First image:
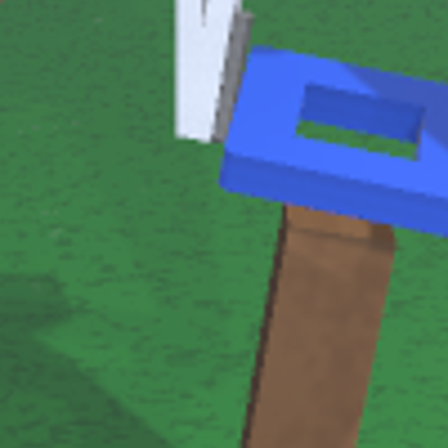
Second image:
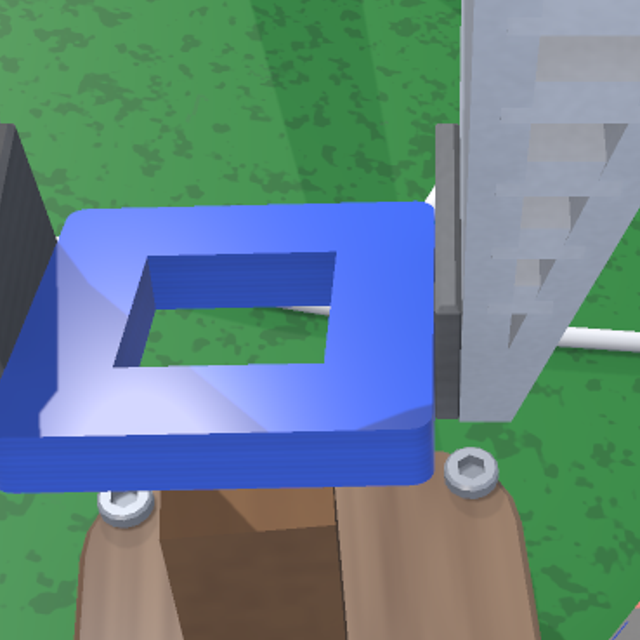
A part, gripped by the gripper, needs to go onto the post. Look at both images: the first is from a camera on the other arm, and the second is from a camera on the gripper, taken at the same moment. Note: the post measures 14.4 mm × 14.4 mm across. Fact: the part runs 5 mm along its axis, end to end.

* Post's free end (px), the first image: x=339, y=220
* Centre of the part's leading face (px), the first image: x=352, y=158
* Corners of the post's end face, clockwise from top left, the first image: x=284, y=198, x=388, y=214, x=396, y=242, x=288, y=226
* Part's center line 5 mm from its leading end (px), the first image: x=360, y=124
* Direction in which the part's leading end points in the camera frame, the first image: [-0.15, 0.78, 0.60]
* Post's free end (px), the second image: x=246, y=461
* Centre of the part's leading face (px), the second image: x=237, y=361
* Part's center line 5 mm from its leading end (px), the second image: x=231, y=310
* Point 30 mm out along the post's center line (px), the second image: x=206, y=205
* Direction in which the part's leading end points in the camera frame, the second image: [0.03, 0.83, 0.55]
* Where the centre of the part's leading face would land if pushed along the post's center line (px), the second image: x=248, y=431
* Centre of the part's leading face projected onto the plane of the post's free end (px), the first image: x=339, y=226
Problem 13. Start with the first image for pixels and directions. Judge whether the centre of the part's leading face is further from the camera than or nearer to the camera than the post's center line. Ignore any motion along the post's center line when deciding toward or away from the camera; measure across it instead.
Nearer
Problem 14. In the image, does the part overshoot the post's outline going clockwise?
Yes.
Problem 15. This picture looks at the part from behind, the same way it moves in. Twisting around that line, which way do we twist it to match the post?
Counterclockwise.
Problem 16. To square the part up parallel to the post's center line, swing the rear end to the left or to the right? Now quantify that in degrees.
2 degrees left
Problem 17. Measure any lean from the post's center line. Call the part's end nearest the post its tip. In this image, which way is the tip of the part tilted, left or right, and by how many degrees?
Left, 2 degrees
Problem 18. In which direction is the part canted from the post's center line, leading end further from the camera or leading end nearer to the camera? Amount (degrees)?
14 degrees further
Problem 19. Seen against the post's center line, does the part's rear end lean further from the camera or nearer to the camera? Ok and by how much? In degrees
14 degrees nearer
